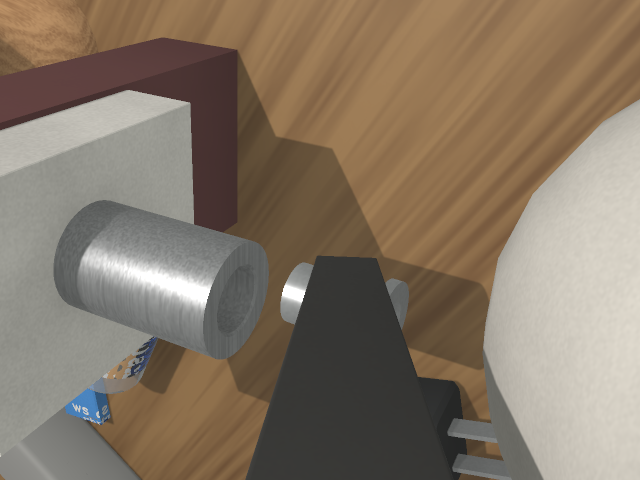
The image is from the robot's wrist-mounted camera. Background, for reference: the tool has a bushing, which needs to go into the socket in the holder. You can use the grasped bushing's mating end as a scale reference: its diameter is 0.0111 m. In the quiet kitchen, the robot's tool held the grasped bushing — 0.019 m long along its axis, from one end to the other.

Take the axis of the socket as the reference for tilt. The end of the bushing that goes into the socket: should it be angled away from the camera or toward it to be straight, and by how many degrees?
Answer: Toward the camera, 2°
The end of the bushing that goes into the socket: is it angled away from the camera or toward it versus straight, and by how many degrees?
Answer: Away from the camera, 2°
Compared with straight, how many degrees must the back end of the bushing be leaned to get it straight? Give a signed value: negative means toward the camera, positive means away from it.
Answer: +2°
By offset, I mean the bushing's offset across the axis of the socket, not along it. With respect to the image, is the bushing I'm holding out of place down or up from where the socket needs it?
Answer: up
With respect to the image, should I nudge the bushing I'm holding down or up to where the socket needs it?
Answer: down
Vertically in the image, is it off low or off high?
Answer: High
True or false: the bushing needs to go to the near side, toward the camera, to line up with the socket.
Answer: True
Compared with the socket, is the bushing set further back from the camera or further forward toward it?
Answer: Further back
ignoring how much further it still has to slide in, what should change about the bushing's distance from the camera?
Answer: make it closer
